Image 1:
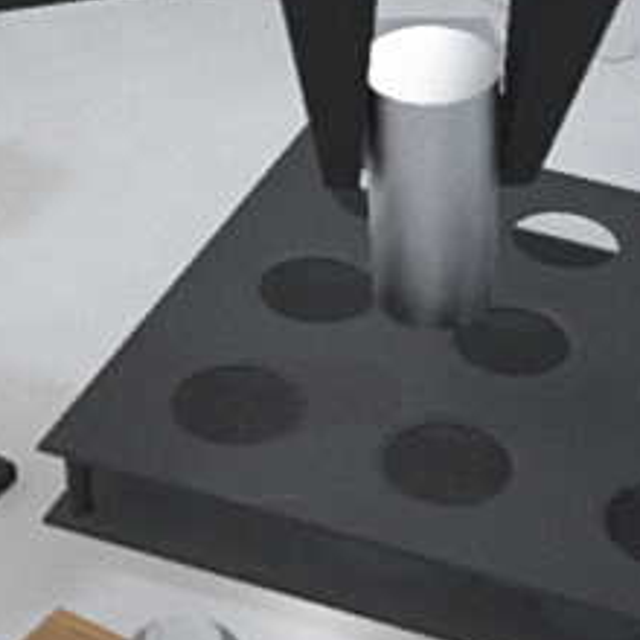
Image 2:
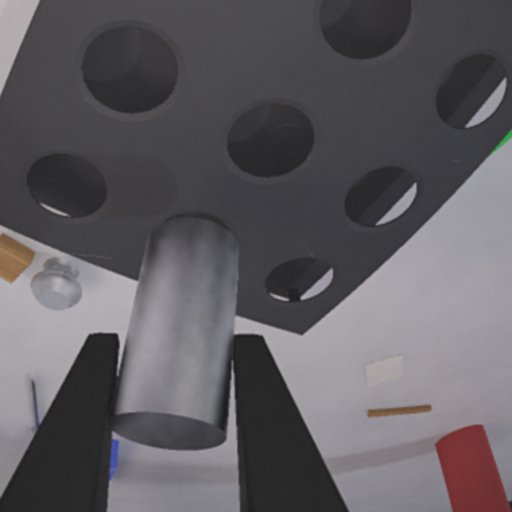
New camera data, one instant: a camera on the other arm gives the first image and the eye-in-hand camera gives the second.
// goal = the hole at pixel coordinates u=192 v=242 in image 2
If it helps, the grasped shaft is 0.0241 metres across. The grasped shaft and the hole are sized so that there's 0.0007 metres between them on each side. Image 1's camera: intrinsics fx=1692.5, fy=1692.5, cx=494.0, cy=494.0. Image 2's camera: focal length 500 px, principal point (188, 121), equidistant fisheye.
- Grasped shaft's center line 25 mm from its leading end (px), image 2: (181, 330)
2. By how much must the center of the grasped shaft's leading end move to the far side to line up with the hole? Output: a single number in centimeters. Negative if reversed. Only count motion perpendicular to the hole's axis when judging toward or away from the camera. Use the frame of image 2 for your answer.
2.25
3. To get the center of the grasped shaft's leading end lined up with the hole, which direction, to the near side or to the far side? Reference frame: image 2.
Far side
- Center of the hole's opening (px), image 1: (448, 460)
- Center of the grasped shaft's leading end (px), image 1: (434, 289)
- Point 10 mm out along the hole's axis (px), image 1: (452, 420)
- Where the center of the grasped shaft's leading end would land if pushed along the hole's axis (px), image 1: (424, 390)
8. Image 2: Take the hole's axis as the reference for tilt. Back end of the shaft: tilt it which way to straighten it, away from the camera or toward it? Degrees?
Toward the camera, 4.2°
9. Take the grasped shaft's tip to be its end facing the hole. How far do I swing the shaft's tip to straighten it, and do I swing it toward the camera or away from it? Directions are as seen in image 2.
4.2°, away from the camera
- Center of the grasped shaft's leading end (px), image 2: (192, 249)
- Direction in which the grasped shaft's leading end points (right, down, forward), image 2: [0.11, -0.58, 0.81]
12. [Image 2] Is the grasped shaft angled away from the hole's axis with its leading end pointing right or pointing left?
Right
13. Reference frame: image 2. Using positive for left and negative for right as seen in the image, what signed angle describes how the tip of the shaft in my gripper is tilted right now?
-6.2°
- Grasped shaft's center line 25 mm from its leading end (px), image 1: (433, 184)
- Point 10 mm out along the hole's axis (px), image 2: (193, 264)
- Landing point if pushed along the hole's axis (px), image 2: (192, 189)
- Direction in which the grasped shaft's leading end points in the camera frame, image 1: [-0.02, 0.69, 0.72]
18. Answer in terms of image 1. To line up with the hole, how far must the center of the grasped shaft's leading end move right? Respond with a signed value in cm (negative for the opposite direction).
0.62
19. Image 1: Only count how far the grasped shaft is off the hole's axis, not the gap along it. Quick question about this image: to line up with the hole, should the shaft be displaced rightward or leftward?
It should be displaced rightward.
